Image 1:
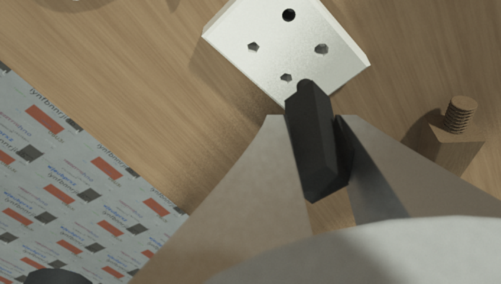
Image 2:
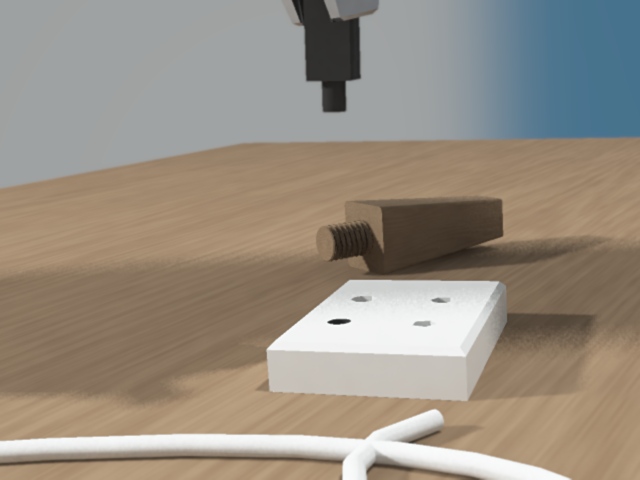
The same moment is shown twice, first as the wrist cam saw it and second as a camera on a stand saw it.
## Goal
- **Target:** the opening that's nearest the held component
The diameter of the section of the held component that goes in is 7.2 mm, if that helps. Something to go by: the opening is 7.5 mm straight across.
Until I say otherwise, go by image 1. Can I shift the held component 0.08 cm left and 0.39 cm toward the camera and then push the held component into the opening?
No. Swing the held component's tail end 2° right, pivoting on its tip. Then make that move, and push it straight in.
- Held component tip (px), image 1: [305, 85]
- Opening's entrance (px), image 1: [288, 15]
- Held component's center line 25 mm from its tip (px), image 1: [310, 125]
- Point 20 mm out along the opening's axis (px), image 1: [292, 31]
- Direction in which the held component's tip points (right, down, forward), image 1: [0.04, -0.67, 0.74]
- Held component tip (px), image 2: [334, 111]
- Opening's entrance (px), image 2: [339, 321]
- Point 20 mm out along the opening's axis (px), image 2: [335, 257]
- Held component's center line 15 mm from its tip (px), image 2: [333, 60]
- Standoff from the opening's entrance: 6.31 cm
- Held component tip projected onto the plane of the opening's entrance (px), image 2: [346, 318]
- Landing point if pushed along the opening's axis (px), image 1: [291, 21]
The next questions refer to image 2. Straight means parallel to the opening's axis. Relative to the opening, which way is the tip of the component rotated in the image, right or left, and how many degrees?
Left, 2 degrees
